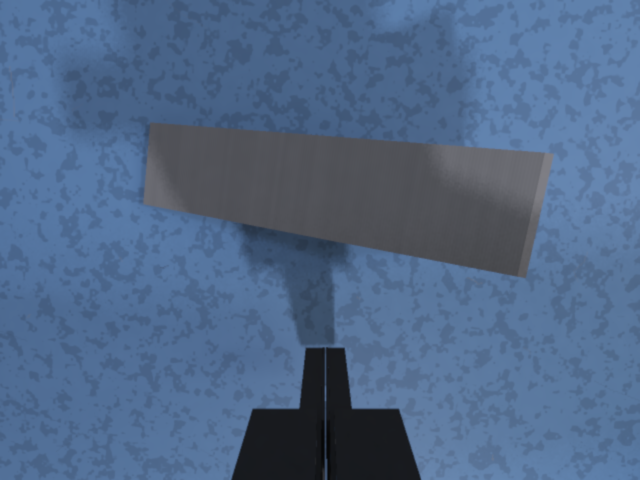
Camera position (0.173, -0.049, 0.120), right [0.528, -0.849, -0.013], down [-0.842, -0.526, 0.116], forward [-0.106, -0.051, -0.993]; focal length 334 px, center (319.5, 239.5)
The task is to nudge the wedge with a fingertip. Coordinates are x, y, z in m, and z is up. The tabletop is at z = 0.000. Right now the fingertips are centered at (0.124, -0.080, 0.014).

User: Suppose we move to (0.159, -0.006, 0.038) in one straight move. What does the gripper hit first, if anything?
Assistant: Nothing
